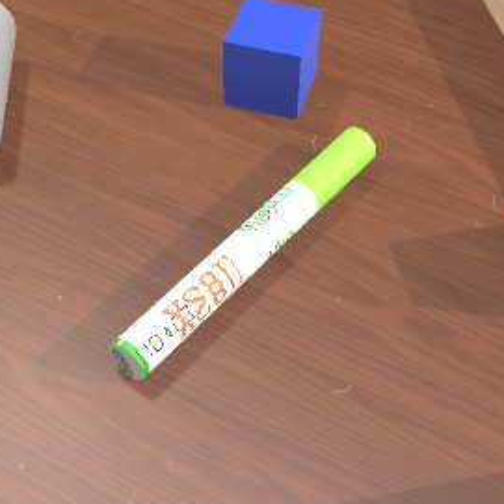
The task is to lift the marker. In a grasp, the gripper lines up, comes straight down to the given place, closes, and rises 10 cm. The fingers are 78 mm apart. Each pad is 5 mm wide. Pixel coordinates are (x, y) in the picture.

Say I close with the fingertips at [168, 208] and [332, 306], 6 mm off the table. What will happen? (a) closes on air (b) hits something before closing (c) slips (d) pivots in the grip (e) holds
e
